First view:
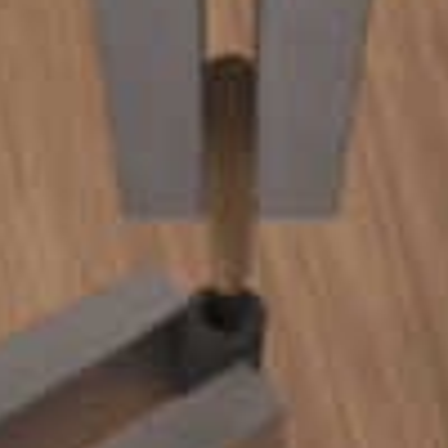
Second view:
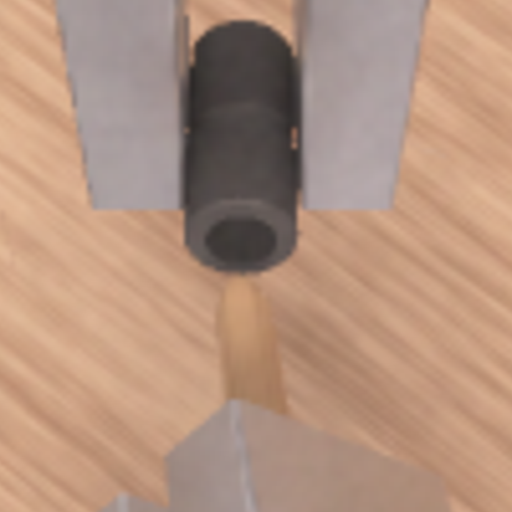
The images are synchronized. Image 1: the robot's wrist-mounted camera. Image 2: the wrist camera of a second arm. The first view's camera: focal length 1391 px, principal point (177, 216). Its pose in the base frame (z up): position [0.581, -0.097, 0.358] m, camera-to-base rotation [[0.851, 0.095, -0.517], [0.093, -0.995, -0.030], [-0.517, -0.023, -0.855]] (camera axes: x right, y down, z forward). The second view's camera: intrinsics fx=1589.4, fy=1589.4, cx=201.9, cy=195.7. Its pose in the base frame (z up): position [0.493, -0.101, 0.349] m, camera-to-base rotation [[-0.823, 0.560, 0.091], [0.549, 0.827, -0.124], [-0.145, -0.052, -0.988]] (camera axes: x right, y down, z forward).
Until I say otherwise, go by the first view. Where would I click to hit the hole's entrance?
(226, 312)
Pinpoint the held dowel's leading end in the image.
(229, 284)
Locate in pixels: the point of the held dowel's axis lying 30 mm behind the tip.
(229, 75)
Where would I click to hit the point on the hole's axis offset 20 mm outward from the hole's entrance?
(238, 197)
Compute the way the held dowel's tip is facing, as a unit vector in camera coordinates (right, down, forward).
[0.03, 0.71, 0.70]
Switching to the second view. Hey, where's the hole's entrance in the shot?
(241, 241)
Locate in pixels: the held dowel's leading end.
(240, 289)
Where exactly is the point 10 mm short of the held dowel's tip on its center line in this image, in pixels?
(254, 388)
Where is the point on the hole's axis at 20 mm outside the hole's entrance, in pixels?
(240, 441)
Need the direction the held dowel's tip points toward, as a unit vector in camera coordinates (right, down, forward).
[-0.08, -0.72, 0.69]
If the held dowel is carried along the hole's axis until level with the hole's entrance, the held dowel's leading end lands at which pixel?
(241, 241)
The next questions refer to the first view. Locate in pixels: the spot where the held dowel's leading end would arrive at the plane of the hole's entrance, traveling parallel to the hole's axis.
(226, 312)
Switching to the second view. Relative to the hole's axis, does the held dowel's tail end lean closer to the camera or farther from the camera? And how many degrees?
0°
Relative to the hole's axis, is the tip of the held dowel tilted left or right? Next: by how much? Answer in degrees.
Left, 6°
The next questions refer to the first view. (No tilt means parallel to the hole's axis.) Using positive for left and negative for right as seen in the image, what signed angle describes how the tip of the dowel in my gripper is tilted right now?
-4°
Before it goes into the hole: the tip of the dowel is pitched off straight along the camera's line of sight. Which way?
Toward the lens
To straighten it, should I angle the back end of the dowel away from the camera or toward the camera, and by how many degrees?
Toward the camera, 4 degrees
